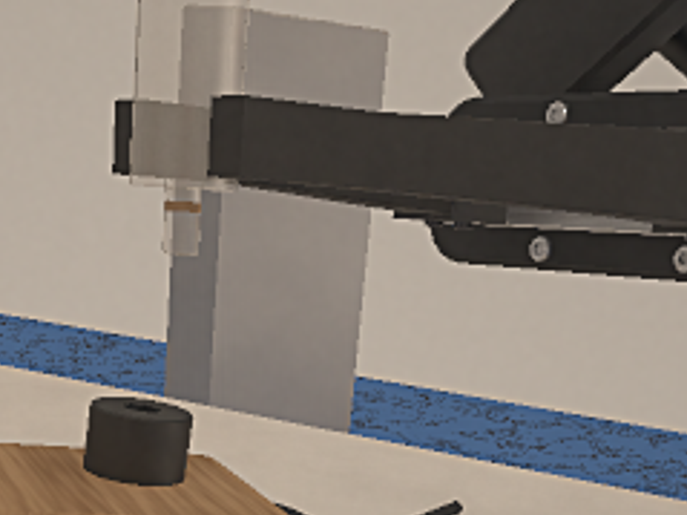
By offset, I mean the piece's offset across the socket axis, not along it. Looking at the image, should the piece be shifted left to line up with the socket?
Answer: Yes
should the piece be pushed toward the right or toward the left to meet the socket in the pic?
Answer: toward the left
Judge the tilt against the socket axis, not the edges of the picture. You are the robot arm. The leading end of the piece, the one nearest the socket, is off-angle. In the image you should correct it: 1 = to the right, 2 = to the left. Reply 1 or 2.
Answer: 2
